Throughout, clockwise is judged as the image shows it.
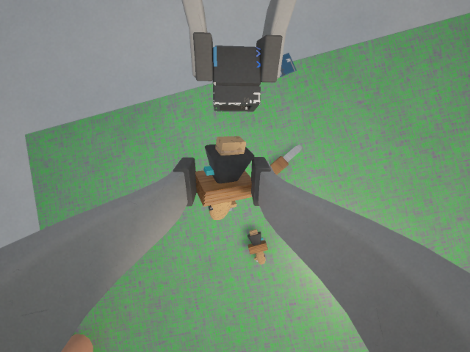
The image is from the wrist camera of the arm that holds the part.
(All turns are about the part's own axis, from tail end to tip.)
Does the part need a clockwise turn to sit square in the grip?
Yes
